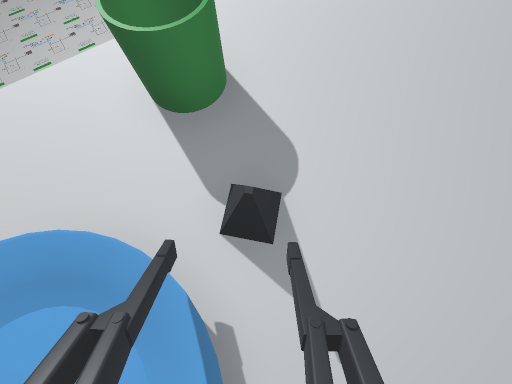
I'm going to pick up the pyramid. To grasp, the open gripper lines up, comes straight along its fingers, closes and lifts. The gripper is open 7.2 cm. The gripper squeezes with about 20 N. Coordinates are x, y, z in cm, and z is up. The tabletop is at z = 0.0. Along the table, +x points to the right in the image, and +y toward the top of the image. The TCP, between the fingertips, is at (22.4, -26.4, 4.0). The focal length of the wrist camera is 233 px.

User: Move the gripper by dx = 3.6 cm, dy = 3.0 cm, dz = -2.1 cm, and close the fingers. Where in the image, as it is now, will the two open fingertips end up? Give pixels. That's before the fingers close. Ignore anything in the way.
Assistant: (236, 211) and (329, 212)

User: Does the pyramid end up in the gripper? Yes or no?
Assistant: No
